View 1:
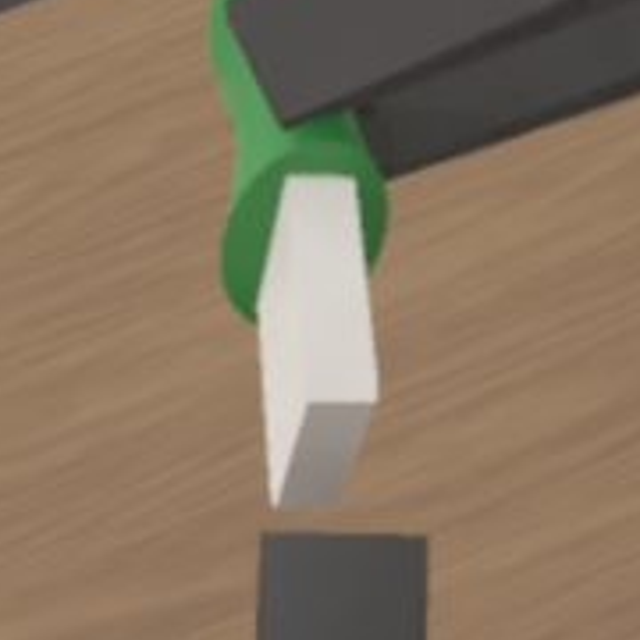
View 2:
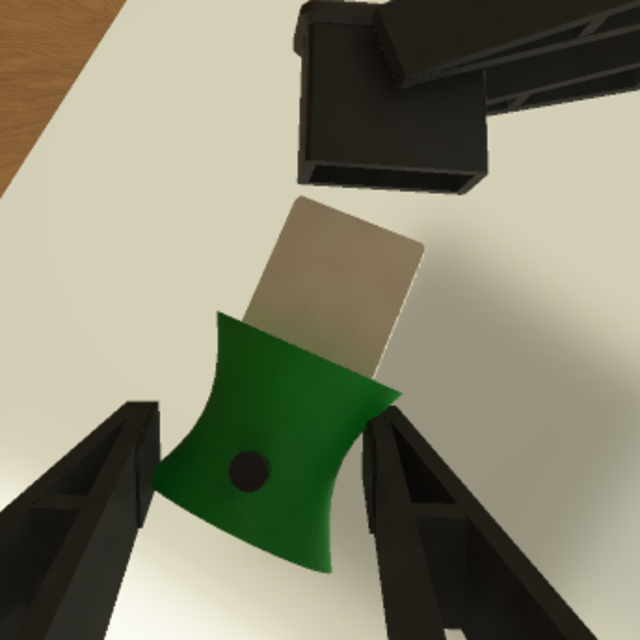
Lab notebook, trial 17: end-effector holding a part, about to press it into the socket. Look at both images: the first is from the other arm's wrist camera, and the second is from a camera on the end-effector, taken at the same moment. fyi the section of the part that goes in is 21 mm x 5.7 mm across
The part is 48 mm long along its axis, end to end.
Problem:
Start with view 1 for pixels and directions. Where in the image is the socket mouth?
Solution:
x=353, y=536
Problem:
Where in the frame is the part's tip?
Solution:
x=322, y=458
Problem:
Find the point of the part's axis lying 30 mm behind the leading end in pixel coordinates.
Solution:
x=296, y=166
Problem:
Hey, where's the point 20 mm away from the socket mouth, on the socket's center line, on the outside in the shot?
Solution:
x=360, y=290
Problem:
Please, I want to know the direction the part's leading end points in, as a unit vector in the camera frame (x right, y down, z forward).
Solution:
[0.11, 0.85, -0.51]
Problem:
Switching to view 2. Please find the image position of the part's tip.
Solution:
x=361, y=222
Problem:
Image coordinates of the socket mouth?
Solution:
x=389, y=178
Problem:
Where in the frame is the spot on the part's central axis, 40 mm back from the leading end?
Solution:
x=257, y=469
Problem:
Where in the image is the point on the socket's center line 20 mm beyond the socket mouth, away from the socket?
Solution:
x=389, y=308
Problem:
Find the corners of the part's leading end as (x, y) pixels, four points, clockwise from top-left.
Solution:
x=300, y=195, x=423, y=243, x=422, y=249, x=304, y=203
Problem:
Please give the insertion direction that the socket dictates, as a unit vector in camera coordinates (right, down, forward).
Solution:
[0.04, -0.96, 0.27]
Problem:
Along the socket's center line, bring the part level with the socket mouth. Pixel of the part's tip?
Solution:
x=362, y=182
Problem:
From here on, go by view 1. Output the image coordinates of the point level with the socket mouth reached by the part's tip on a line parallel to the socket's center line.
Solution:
x=319, y=536
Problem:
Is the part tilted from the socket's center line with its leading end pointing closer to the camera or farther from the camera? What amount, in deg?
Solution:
closer, 21 degrees
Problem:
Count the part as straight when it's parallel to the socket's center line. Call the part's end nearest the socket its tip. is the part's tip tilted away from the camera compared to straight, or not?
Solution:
no
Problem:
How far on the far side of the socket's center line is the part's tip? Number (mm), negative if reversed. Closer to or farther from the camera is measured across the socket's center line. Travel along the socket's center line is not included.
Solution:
+3.8
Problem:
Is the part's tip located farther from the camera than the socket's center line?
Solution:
yes
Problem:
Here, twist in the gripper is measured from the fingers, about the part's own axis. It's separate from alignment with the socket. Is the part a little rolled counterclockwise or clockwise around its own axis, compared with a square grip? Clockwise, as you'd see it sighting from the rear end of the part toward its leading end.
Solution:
counterclockwise
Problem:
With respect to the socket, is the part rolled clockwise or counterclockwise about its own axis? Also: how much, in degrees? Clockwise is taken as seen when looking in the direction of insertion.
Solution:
counterclockwise, 13 degrees
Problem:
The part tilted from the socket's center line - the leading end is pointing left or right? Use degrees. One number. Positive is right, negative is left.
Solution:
+7
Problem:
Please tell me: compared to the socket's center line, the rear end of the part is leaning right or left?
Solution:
left
